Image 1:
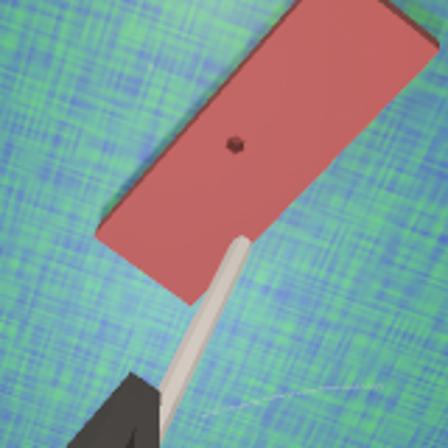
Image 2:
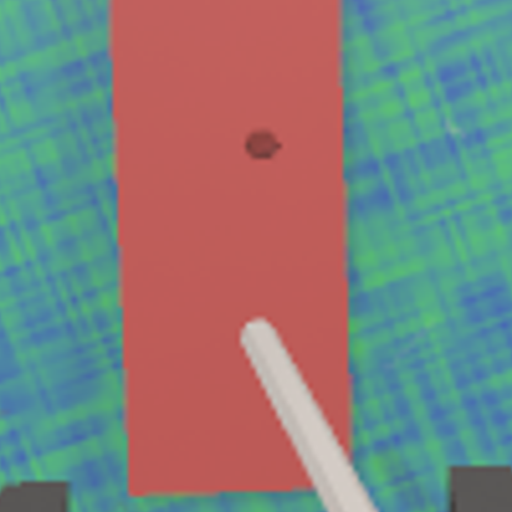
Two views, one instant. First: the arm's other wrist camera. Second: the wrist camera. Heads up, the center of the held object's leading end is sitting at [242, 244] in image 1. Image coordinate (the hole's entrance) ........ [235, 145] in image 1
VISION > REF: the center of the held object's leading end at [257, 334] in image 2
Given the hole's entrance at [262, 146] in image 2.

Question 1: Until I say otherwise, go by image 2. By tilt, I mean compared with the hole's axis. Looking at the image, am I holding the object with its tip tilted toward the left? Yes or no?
Yes

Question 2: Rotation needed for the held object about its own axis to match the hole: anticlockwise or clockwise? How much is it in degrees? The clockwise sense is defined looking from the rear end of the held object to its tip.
Unclear from this view: somewhere between 37° clockwise and 5° anticlockwise. I'd look again from closer, or from another side.

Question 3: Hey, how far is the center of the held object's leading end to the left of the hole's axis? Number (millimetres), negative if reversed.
1.0

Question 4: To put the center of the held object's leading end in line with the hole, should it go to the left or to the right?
right

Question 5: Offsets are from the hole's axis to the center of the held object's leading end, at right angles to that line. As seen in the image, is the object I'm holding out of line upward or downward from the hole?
downward

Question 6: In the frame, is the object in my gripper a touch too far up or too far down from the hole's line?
down

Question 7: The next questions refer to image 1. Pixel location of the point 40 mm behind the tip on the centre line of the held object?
[172, 388]

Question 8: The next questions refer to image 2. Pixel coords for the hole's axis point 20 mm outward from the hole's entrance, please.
[264, 191]

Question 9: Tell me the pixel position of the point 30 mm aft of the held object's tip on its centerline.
[324, 459]

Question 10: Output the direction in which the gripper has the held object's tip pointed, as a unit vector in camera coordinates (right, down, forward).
[-0.16, -0.13, 0.98]

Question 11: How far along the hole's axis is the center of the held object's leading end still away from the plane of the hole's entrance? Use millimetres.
42.7 mm

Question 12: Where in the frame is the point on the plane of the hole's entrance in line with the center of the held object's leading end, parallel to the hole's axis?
[252, 211]

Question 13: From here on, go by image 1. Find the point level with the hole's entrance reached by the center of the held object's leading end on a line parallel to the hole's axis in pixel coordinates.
[264, 123]

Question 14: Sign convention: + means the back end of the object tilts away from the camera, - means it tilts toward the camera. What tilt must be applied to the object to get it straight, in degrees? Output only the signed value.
+4

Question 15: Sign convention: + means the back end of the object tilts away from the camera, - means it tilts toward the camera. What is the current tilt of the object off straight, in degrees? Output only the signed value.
-4
